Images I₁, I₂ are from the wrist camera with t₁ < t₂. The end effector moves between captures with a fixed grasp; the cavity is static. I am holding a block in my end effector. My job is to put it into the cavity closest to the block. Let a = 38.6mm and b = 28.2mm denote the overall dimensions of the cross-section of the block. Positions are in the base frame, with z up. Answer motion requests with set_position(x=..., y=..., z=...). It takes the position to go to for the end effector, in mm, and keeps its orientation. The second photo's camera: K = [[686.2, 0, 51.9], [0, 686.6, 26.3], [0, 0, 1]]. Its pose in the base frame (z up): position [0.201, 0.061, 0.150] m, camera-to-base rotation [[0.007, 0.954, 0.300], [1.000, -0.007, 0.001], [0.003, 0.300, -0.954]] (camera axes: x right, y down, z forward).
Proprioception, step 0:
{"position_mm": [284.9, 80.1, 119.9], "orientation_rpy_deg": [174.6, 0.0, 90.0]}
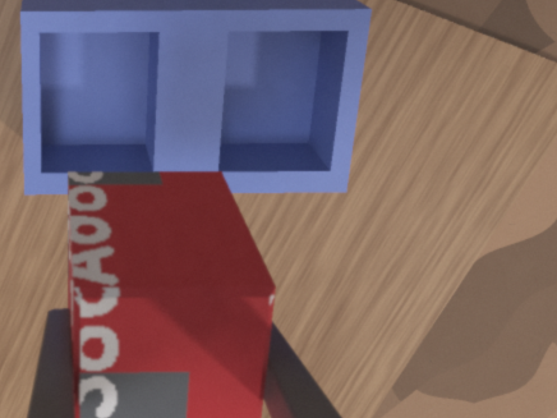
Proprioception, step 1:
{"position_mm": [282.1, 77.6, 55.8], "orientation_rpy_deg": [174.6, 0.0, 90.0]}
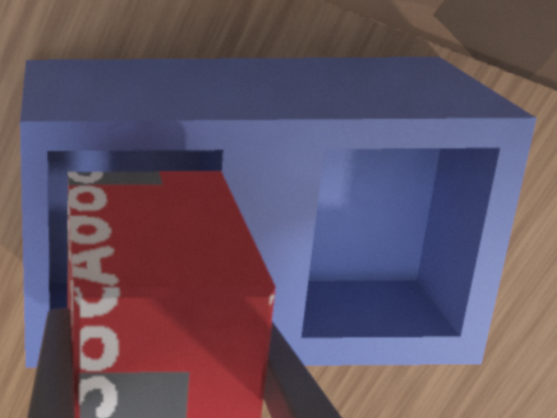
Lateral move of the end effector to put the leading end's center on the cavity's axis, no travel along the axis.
set_position(x=283.1, y=76.5, z=55.8)
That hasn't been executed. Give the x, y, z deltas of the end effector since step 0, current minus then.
[-2.8, -2.5, -64.1]
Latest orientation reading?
[174.6, 0.0, 90.0]
